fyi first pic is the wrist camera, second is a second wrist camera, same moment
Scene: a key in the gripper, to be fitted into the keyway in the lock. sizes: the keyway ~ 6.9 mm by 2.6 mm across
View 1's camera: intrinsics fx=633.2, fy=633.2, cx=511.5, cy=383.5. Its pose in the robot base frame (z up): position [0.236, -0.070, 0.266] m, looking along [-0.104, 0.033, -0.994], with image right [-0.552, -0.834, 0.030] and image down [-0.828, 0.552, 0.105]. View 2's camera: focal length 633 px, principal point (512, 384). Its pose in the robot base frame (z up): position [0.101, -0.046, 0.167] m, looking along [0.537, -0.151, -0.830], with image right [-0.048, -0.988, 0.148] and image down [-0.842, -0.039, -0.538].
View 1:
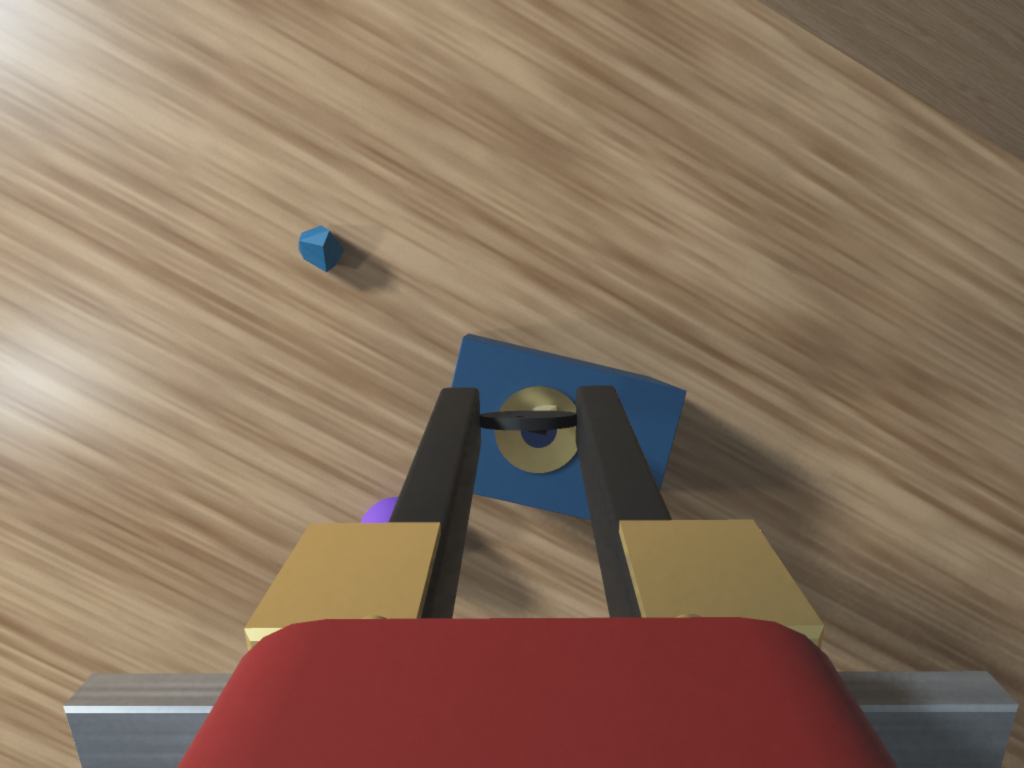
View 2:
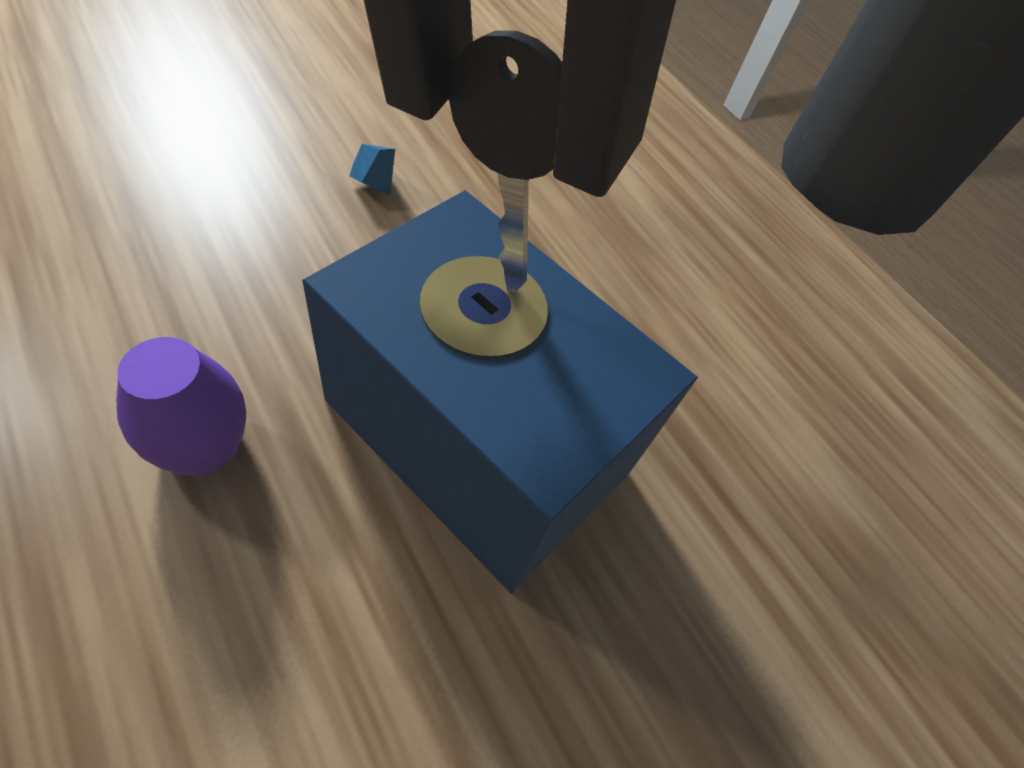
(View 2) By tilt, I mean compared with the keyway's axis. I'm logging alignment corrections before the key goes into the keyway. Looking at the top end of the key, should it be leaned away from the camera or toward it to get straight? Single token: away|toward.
toward
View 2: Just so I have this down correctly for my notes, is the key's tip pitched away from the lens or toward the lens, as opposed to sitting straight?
Toward
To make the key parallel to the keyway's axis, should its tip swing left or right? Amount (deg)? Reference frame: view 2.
left, 10 deg
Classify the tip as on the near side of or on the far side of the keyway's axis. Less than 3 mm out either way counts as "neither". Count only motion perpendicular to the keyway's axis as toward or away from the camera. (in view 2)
far side
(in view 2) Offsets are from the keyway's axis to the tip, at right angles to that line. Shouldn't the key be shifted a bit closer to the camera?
Yes
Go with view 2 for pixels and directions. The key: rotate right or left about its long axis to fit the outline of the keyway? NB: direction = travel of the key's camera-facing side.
left
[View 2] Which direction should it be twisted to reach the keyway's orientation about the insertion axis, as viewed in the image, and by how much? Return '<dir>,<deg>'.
clockwise,15
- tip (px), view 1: (548, 408)
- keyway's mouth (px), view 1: (538, 430)
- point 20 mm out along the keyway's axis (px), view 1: (543, 441)
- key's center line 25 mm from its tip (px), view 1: (537, 414)
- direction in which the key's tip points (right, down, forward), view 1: [0.18, -0.04, 0.98]
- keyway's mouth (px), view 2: (484, 303)
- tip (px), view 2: (512, 289)
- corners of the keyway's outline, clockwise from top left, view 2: (470, 297), (478, 291), (499, 309), (491, 315)
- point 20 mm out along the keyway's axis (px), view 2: (495, 240)
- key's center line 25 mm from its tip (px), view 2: (512, 194)
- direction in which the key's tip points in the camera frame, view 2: [0.00, 0.68, 0.74]
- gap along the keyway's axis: 0 mm
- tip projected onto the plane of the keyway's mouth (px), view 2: (512, 290)
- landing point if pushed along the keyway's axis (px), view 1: (548, 408)
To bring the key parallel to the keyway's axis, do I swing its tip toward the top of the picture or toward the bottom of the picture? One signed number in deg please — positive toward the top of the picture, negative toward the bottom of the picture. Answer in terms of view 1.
4
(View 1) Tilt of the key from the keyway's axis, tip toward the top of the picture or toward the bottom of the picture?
down
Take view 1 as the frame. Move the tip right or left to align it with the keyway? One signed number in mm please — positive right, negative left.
-3
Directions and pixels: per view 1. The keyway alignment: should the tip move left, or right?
left
